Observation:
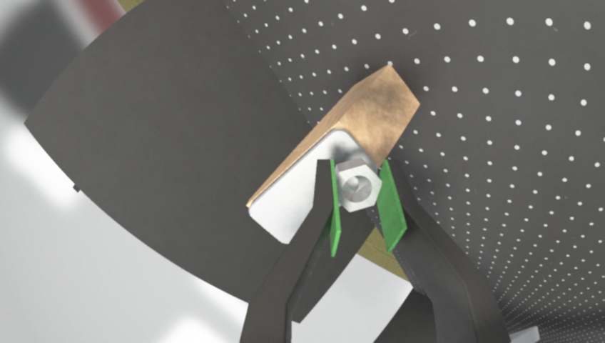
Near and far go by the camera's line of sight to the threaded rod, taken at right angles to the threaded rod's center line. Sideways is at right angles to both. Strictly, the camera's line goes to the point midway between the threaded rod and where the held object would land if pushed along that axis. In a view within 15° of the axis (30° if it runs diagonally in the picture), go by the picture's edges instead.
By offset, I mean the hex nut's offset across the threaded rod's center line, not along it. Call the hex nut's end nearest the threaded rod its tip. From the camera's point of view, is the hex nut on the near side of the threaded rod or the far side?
The near side.

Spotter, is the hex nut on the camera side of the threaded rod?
Yes

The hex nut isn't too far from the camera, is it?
No, it isn't.

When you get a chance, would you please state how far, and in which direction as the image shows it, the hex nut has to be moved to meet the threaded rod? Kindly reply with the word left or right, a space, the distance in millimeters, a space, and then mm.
left 3.4 mm

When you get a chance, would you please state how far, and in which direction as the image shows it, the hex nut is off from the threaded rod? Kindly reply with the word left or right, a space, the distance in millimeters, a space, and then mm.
right 3.4 mm
